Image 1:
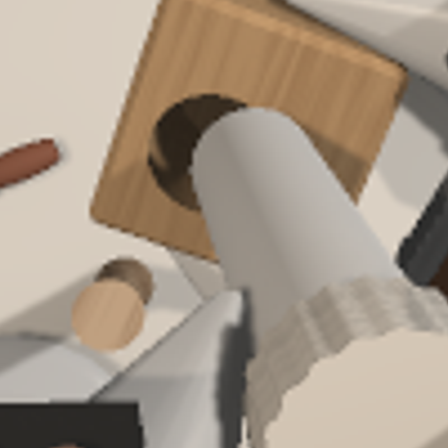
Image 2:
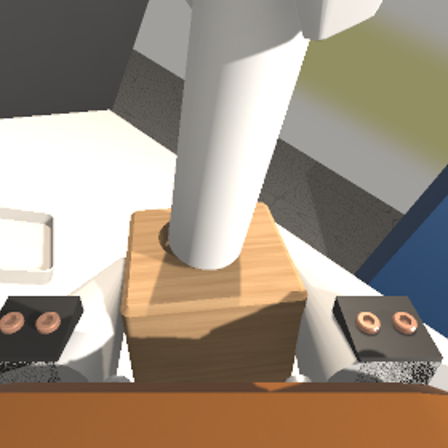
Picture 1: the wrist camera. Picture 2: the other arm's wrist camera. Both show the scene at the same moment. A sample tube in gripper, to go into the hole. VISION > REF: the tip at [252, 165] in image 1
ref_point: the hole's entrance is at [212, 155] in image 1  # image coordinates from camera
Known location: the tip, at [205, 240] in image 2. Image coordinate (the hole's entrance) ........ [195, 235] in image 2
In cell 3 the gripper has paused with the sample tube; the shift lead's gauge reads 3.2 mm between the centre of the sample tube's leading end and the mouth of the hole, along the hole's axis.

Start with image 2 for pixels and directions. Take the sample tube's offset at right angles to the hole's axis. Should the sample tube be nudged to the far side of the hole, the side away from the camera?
Yes
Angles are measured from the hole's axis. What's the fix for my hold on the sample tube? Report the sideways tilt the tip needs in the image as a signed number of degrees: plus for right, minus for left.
7.9°
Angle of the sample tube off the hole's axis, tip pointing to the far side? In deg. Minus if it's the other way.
11.6
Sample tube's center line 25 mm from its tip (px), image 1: [278, 218]
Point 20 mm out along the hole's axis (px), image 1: [197, 200]
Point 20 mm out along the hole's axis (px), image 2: [194, 179]
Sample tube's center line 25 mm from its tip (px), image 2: [218, 175]
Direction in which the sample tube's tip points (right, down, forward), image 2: [-0.14, 0.72, 0.68]
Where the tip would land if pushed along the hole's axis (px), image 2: [205, 249]
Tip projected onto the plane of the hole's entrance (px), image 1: [253, 158]
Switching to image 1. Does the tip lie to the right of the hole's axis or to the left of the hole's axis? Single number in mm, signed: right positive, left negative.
7.2
